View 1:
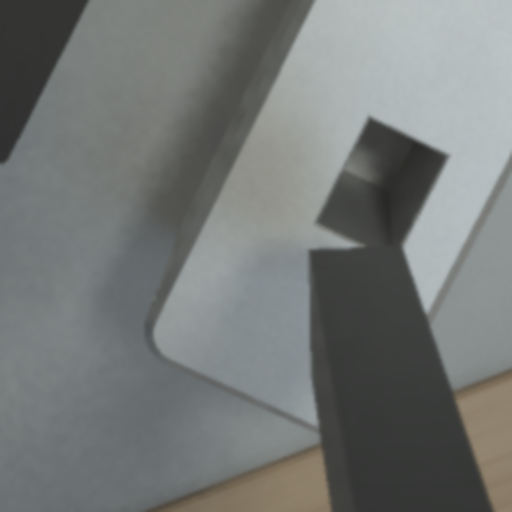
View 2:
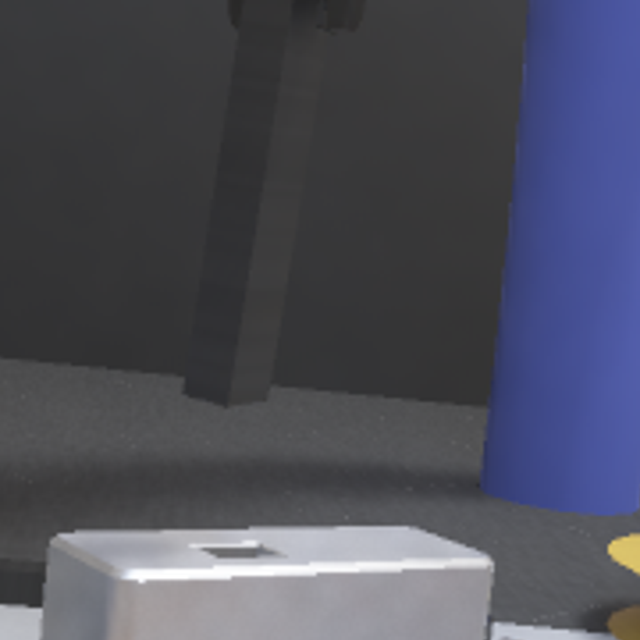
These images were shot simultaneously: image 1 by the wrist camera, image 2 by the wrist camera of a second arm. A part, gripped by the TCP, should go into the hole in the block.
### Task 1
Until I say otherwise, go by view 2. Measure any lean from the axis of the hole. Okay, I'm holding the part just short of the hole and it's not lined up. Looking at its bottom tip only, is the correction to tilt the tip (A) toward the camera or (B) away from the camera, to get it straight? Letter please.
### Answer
A
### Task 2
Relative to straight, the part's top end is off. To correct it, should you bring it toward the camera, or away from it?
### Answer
away
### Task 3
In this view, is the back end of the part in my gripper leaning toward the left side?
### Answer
No
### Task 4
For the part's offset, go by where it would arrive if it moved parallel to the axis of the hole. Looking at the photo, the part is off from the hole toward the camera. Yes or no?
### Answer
Yes
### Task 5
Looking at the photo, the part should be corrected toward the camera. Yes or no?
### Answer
No
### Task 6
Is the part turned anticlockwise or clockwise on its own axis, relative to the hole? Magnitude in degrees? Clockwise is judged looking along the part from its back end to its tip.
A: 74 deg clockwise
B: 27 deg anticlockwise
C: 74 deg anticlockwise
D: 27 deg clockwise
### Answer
B
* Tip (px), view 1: (355, 308)
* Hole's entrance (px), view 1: (381, 190)
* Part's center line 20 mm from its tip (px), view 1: (373, 382)
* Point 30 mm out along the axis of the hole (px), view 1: (385, 260)
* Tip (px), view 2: (225, 399)
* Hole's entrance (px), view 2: (239, 550)
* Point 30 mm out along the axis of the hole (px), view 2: (257, 387)
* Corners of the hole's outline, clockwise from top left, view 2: (192, 544), (257, 543), (286, 555), (220, 558)
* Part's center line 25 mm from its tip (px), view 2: (247, 260)
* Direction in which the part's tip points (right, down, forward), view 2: [-0.17, 0.97, 0.17]
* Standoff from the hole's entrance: 28 mm
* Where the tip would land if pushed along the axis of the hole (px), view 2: (208, 551)
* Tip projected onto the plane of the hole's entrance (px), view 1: (356, 238)
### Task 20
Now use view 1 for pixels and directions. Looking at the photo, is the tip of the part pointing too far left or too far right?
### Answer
It's pointing too far left.
